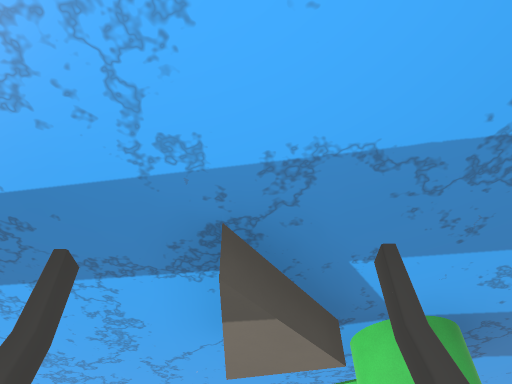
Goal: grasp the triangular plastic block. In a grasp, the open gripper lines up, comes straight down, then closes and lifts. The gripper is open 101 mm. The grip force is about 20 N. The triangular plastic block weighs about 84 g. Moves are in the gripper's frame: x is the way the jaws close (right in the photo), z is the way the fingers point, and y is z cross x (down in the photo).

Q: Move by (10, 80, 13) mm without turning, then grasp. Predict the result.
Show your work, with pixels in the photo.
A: Open fingertips: (157, 324) and (355, 321)
Their height above the table: 13 mm
Way in: clear.
The fingers overlap it by 13 mm from their tips.
Width at the pads: 47 mm
Once gripped, the pads press on it about 20° from head-on.
Weight: about 84 g
Center of mass: (267, 324), 2 mm horizontally from the middle of where it's gripped
The pads can hold that.
Answer: It's held firmly, and lifts cleanly.
